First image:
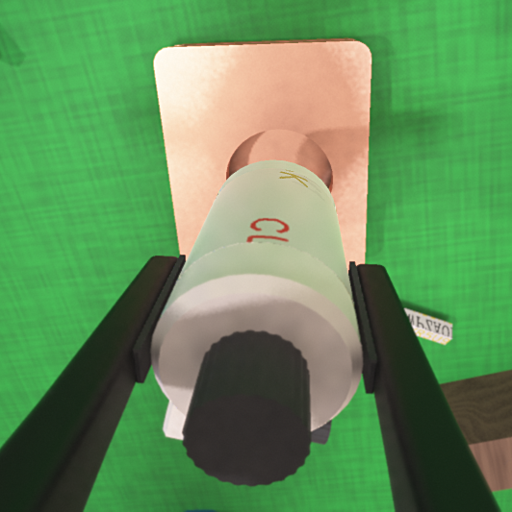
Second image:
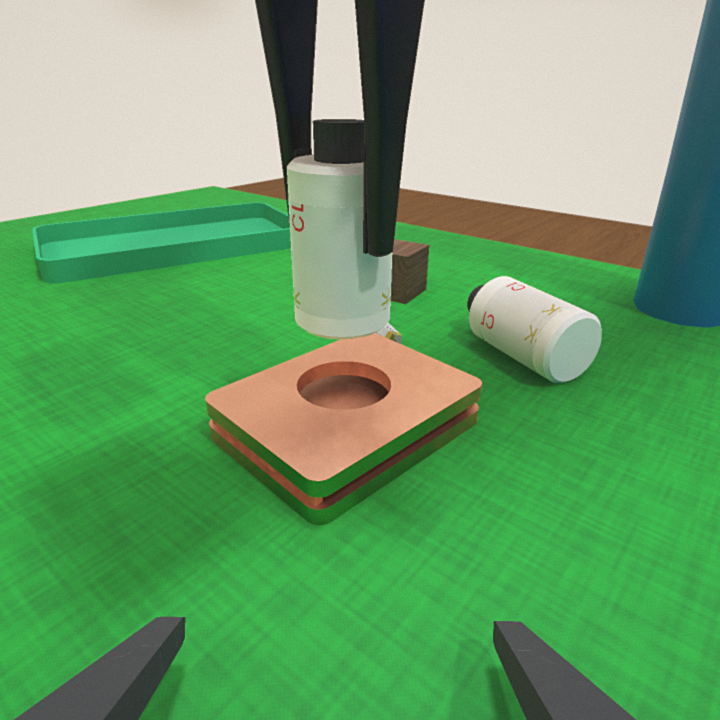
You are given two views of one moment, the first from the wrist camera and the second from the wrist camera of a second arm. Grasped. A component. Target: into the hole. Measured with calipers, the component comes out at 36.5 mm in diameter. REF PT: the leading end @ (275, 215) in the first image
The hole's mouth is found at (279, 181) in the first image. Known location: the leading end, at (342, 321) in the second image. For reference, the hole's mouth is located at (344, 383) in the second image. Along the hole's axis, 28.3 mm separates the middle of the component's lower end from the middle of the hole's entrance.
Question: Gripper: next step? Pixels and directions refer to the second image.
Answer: It's lined up and straight, so slide it straight in.
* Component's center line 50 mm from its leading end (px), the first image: (259, 335)
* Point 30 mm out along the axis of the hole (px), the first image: (274, 218)
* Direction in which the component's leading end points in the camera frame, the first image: [0.03, -0.34, 0.94]
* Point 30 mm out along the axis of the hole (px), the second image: (343, 316)
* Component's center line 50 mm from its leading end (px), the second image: (341, 187)
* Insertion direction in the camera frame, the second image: [-0.01, 0.88, 0.47]
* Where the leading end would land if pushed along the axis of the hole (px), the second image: (343, 383)
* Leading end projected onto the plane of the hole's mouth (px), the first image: (279, 180)
